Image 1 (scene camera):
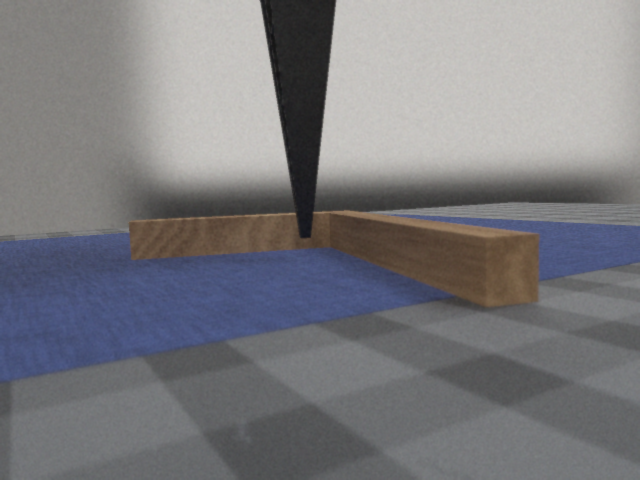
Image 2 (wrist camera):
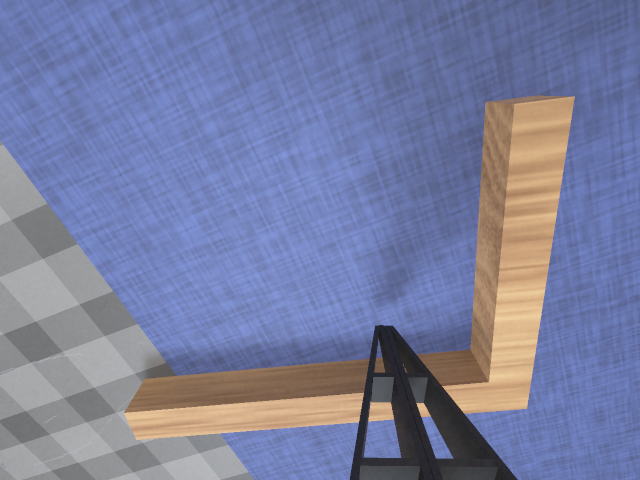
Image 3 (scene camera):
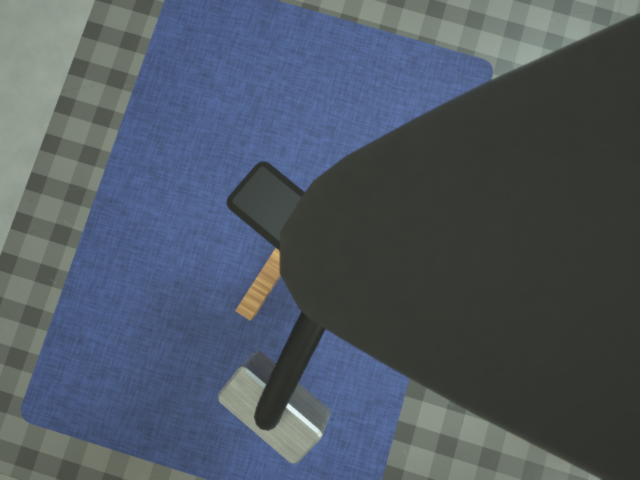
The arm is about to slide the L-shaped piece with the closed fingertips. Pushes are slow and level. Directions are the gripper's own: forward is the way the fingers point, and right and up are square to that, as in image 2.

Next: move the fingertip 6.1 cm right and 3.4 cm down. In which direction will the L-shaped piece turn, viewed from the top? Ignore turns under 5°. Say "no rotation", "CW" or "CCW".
CW

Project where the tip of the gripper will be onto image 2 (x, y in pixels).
[531, 400]

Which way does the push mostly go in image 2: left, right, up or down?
right

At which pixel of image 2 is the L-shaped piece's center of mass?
[386, 345]

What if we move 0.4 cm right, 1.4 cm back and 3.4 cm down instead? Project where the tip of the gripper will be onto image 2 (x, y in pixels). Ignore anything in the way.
[392, 431]

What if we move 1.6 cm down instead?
[380, 365]
